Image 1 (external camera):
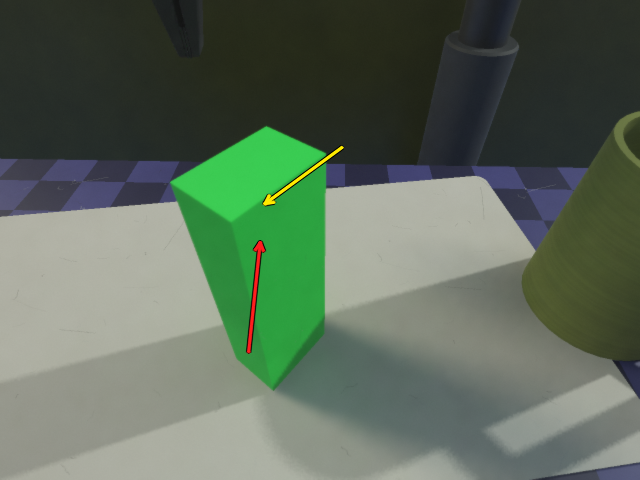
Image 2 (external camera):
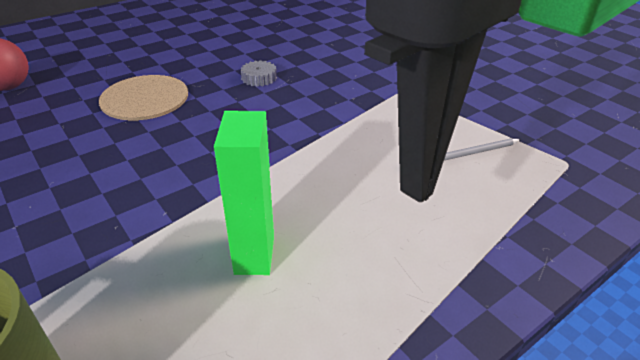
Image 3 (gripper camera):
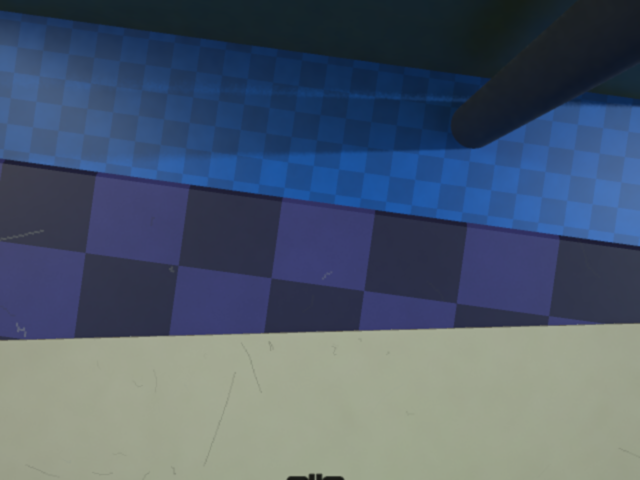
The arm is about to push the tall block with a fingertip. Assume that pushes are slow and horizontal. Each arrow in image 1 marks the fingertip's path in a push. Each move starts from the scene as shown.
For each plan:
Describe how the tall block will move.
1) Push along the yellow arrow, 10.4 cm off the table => It starts to tip over.
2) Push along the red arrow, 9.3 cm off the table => It starts to tip over.
